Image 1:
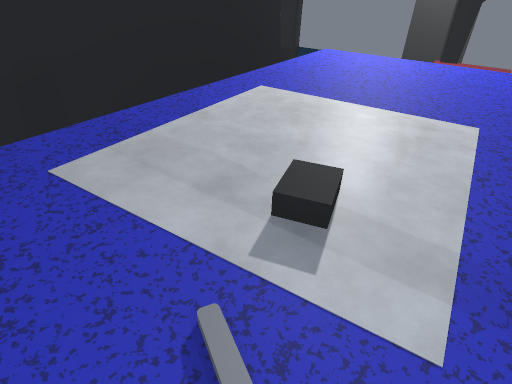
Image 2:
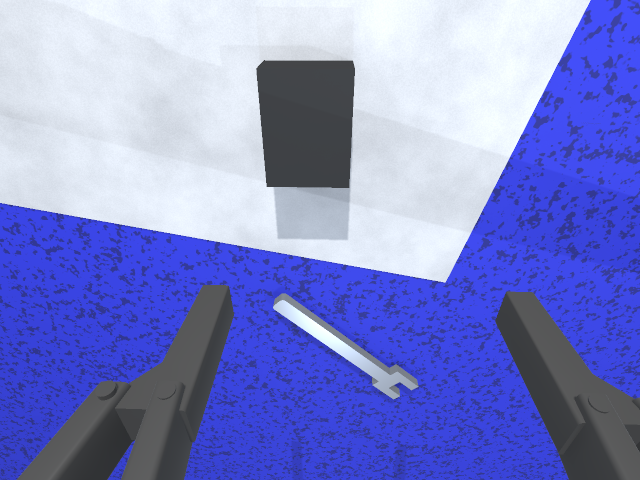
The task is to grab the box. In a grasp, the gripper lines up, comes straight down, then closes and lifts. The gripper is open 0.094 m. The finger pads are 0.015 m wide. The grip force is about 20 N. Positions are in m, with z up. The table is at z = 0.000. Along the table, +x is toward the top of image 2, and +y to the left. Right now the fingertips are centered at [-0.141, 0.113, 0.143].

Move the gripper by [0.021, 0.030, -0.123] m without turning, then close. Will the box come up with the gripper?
Yes.

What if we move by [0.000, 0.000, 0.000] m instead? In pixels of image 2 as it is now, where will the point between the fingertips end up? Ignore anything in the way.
[364, 304]

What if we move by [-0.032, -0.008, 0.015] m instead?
[384, 397]

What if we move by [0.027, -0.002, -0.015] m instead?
[372, 215]

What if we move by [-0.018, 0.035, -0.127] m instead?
[296, 187]

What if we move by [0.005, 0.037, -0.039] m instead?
[273, 230]

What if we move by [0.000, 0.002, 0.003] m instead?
[359, 310]

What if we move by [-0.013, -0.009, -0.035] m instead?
[377, 269]

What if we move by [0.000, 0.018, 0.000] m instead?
[313, 303]
